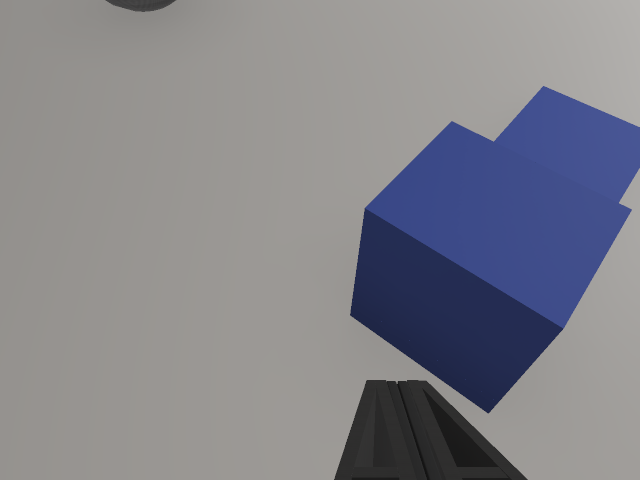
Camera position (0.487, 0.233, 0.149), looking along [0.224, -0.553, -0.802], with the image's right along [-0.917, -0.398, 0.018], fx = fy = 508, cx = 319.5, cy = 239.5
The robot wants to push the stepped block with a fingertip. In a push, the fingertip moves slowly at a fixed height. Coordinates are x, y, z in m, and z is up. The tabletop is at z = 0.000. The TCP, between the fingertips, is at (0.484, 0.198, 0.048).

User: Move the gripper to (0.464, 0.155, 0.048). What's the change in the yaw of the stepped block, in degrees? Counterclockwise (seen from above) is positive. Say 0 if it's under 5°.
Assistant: 9

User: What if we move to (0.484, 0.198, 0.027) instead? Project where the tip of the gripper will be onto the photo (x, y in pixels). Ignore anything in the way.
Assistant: (381, 450)
